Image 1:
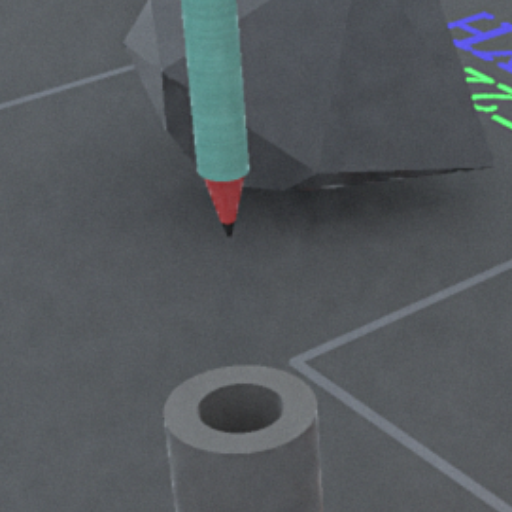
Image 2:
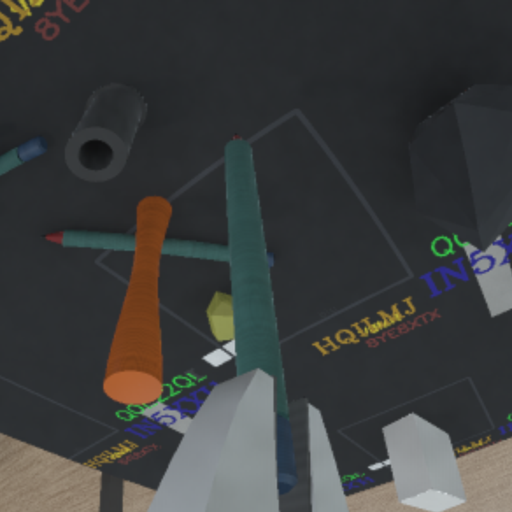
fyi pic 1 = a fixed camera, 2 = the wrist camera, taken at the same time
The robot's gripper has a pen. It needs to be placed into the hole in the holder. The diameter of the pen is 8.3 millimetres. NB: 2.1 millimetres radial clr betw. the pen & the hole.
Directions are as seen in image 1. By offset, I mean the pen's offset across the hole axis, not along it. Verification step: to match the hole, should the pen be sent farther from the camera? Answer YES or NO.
NO
